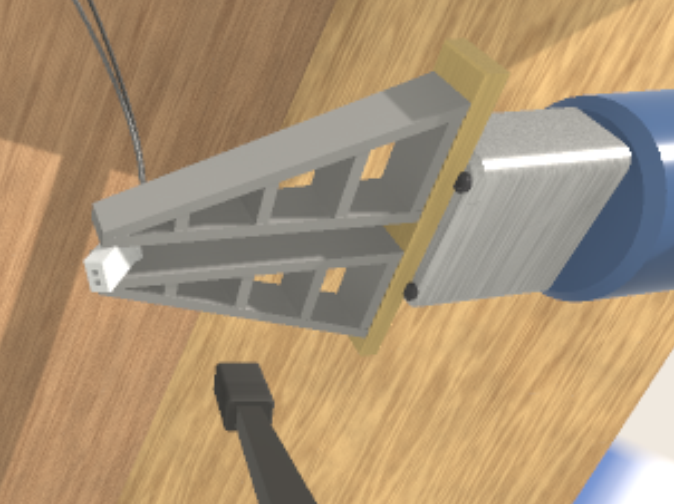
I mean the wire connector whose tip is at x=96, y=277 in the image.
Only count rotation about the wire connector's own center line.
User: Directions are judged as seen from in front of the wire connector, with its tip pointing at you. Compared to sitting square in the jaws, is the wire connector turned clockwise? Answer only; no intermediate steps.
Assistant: no
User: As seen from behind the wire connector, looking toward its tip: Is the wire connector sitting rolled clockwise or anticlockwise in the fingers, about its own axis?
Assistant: clockwise
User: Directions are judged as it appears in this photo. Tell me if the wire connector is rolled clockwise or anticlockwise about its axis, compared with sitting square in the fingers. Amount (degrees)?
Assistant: anticlockwise, 20°
